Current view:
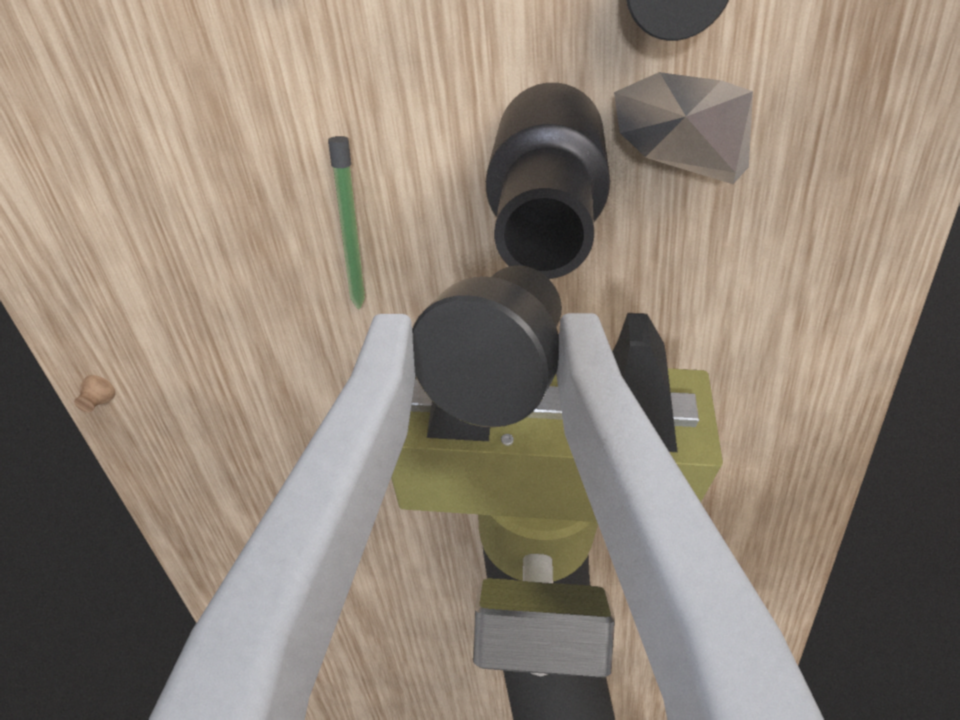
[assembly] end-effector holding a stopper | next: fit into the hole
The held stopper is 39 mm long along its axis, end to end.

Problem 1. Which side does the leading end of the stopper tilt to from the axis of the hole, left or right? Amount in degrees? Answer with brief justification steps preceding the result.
Leading end at (521, 304)
30 mm back along its center line: (487, 349)
If it were straight, that would be at (515, 364)
The difference has a component of 29.3 px left
At about 3.8 px/mm, that's 29.3 / 3.8 = 7.7 mm
Its back end leans asin(7.7 / 30) = 15° that way, so its leading end points right
Answer: Right, 15 degrees

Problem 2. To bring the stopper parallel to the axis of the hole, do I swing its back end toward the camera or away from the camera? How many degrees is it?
Away, 6 degrees

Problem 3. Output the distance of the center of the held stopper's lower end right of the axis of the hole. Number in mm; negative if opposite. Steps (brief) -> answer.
Leading end at (521, 304), hole at (543, 235)
Gap along the axis ≈ 38.2 mm
Pushed straight in, it lands at (528, 246)
Its miss has a component of 14.9 px left
Scale that way ≈ 2.92 px/mm
Offset = 14.9 / 2.92 = 5.1 mm
Answer: -5.1

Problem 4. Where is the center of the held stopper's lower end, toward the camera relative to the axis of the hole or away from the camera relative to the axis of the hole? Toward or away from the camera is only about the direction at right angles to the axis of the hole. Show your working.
Leading end at (521, 304), hole at (543, 235)
Gap along the axis ≈ 38.2 mm
Pushed straight in, it lands at (528, 246)
Its miss has a component of 11.5 px away from the camera
Scale that way ≈ 2.65 px/mm
Offset = 11.5 / 2.65 = 4.3 mm
Answer: Away
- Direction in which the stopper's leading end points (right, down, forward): [0.35, -0.47, 0.81]
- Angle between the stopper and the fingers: 22 degrees
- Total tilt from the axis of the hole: 16 degrees
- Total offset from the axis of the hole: 6.7 mm
